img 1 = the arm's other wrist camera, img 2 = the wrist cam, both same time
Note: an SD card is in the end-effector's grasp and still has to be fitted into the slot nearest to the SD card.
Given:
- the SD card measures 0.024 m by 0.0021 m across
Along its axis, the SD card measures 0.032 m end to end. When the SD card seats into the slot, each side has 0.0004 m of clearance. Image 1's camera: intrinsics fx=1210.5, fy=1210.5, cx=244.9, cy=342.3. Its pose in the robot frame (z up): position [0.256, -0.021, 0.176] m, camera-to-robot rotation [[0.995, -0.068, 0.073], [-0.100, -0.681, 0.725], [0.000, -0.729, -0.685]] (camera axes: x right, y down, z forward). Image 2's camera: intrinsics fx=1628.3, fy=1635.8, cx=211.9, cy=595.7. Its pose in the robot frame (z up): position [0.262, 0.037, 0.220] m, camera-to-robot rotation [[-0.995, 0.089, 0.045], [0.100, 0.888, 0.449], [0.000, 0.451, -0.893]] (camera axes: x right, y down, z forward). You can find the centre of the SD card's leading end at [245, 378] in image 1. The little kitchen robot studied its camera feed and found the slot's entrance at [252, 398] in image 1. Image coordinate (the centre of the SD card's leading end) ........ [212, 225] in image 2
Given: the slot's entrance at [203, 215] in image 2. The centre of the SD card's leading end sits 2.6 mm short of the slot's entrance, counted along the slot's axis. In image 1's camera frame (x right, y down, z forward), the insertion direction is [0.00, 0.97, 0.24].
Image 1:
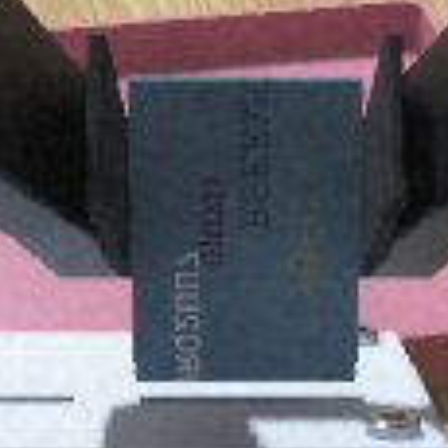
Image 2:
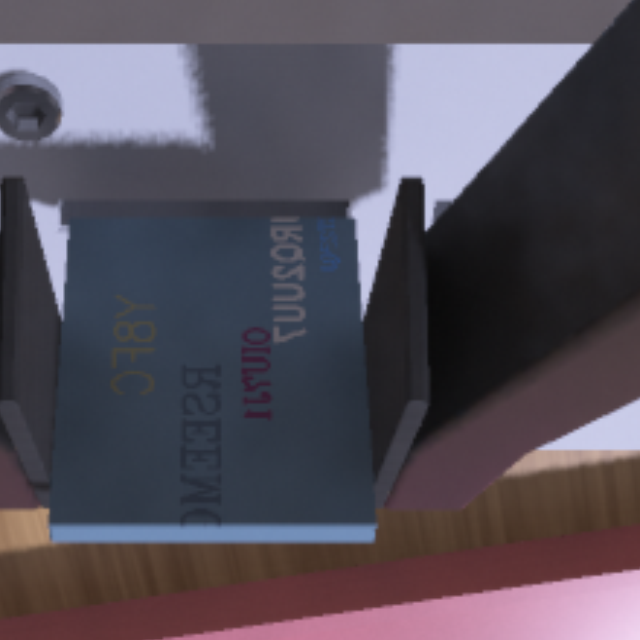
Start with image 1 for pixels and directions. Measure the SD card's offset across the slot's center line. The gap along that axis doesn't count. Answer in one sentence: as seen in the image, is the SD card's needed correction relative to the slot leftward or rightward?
Its needed correction is rightward.
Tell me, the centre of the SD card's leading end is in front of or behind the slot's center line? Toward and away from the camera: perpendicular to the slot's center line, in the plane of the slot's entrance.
In front
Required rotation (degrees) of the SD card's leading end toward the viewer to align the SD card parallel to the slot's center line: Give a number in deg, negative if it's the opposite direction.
0
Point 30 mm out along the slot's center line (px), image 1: [252, 121]
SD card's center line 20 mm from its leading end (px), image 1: [245, 194]
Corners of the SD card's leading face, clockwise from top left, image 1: [135, 376], [355, 376], [356, 381], [133, 381]
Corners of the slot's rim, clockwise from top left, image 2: [57, 202], [349, 202], [346, 228], [60, 228]
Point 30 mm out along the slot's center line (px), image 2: [202, 495]
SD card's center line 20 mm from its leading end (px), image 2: [212, 408]
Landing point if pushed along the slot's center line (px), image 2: [212, 203]
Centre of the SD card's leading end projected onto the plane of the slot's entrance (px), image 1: [245, 402]
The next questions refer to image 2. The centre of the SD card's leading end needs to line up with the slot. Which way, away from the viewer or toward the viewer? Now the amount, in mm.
Away, 1 mm
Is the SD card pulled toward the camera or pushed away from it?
pulled
